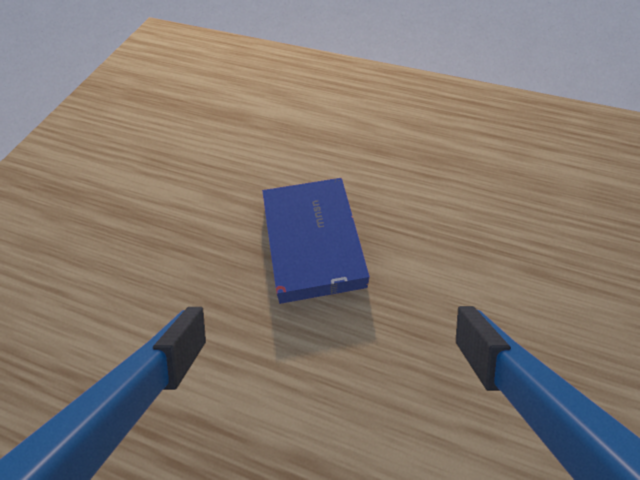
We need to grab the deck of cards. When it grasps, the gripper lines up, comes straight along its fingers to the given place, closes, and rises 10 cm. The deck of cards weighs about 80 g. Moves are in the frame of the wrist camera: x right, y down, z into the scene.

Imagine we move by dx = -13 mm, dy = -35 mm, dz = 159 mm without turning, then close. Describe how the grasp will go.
It's held firmly, and lifts cleanly.

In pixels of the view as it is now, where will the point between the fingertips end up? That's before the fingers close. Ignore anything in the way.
(307, 232)

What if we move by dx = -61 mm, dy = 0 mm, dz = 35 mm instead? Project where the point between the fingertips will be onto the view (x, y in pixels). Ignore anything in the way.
(188, 307)

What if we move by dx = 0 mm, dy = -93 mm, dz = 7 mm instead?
(329, 64)

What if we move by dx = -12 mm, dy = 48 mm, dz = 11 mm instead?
(295, 445)

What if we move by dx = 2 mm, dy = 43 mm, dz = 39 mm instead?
(331, 402)
